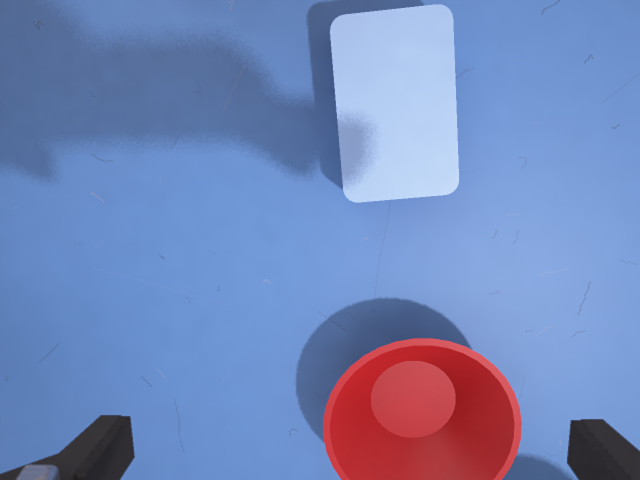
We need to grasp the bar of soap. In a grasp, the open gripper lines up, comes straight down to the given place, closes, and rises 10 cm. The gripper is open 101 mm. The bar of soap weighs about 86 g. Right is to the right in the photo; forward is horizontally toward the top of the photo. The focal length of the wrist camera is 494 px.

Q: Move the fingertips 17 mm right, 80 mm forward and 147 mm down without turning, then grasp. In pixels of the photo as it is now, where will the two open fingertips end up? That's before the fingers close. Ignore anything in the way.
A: [278, 116] and [485, 111]

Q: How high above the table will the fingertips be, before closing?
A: 5 mm

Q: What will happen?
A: It's held firmly, and lifts cleanly.

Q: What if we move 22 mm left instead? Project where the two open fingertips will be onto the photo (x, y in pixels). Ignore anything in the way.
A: [44, 433] and [471, 438]

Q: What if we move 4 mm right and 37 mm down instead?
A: [196, 364] and [527, 365]

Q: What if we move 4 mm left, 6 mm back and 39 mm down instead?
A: [172, 379] and [495, 380]

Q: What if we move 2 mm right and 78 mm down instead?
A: [221, 318] and [482, 318]

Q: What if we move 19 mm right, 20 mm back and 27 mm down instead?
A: [239, 444] and [587, 448]

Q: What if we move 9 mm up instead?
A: [116, 461] and [587, 467]
